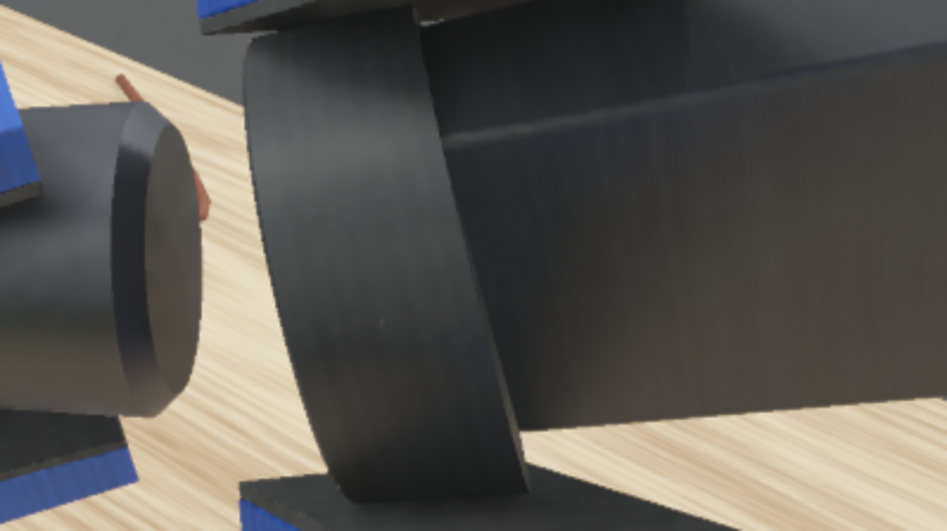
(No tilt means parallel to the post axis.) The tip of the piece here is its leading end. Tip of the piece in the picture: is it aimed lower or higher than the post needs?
lower
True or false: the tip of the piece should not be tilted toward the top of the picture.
False
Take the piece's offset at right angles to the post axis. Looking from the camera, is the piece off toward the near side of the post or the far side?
Near side
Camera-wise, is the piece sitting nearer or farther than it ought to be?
nearer
